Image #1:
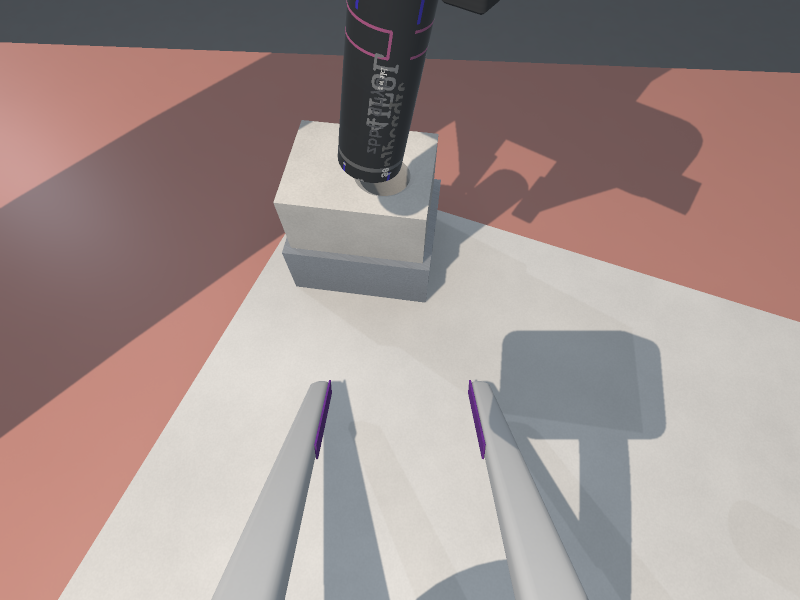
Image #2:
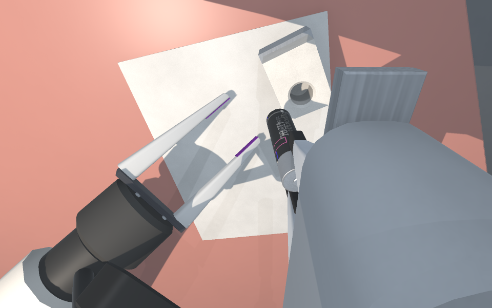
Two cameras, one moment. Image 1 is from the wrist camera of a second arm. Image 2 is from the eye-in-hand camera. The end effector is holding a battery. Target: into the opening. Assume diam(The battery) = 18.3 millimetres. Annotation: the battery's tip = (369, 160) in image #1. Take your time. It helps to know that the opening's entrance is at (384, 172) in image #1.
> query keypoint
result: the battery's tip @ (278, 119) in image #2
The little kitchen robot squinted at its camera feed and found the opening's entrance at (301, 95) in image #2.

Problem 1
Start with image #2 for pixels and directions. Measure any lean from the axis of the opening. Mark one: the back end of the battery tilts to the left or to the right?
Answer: right
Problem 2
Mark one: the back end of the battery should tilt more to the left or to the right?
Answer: left
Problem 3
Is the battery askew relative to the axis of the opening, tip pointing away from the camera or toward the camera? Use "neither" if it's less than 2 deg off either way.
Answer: Toward
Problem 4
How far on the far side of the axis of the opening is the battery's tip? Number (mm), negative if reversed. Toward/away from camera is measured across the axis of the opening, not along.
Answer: 3.5
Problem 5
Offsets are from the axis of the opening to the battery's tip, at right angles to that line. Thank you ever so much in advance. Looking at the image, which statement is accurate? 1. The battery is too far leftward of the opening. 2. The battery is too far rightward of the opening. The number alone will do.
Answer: 1
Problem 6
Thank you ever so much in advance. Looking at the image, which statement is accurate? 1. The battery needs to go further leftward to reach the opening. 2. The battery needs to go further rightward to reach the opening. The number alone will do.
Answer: 2
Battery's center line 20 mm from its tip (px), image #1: (378, 98)
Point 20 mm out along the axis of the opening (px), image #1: (382, 127)
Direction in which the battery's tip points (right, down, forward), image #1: [-0.17, 0.50, 0.85]
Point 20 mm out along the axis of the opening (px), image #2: (305, 103)
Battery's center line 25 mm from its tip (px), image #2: (284, 138)
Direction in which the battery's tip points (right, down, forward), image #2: [-0.06, -0.62, 0.78]
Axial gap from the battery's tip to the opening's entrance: 27.8 mm
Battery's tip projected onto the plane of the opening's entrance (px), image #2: (277, 105)
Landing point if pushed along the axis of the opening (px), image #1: (374, 220)
